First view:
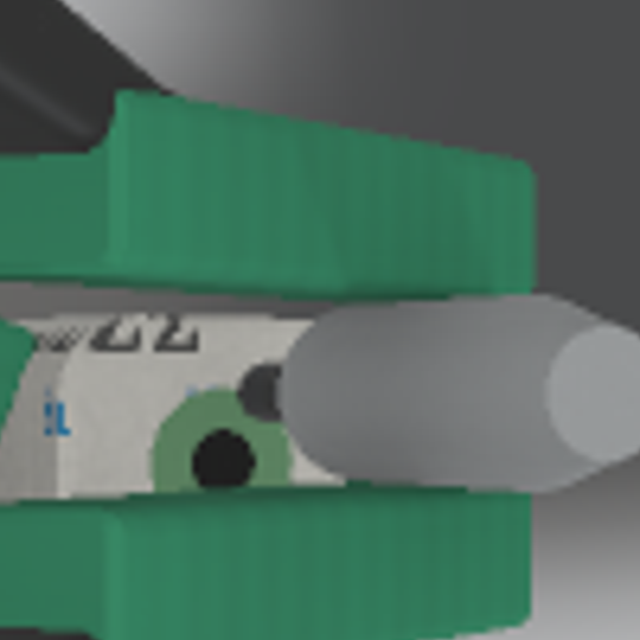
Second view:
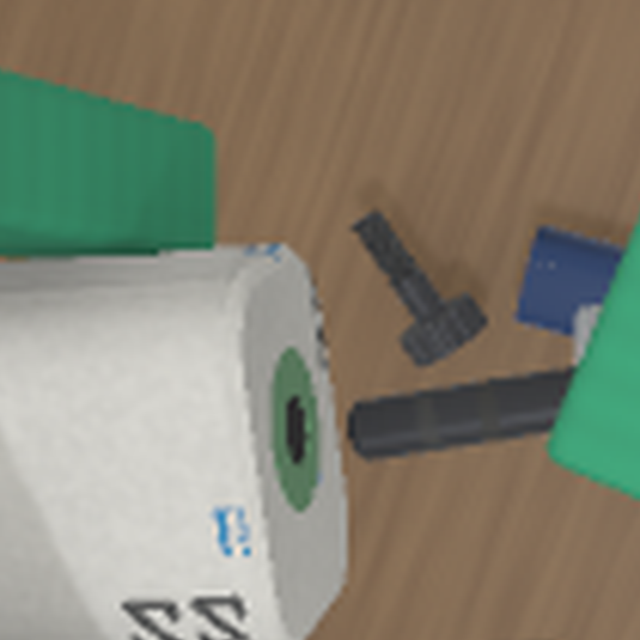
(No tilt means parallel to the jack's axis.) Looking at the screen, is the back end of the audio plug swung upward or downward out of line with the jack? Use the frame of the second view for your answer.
upward
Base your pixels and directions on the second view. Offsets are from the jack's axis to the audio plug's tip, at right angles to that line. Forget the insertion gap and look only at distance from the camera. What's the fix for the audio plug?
Move it toward the camera.
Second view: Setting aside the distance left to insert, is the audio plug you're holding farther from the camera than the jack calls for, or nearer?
Farther
